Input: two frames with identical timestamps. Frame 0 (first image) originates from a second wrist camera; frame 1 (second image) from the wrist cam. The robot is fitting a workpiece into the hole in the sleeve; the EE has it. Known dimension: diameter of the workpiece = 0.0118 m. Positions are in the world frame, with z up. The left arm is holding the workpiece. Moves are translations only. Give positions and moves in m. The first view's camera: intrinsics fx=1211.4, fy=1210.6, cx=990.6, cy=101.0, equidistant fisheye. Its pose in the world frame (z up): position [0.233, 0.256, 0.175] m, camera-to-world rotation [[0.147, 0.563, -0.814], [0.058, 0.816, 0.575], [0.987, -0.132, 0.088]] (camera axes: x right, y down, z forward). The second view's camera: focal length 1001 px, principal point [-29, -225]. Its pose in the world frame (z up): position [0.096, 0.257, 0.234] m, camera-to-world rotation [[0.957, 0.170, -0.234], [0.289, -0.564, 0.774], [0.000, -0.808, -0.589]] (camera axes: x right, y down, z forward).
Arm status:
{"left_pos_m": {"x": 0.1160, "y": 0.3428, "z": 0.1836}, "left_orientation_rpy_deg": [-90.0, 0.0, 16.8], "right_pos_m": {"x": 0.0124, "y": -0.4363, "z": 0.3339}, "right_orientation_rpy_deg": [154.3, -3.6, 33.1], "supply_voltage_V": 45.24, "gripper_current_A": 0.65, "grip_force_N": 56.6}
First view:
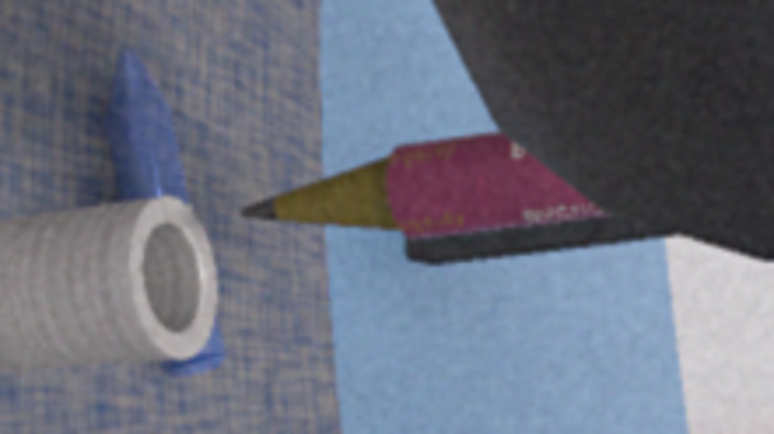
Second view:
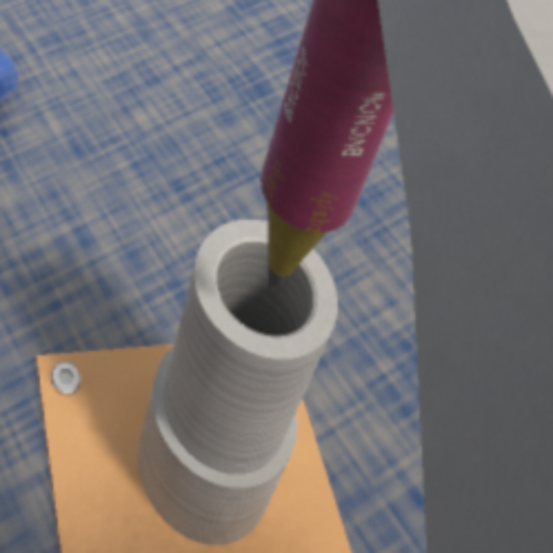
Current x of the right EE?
0.0124
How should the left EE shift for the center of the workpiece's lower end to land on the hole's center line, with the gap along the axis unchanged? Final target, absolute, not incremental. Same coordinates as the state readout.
{"x": 0.1170, "y": 0.3513, "z": 0.1836}
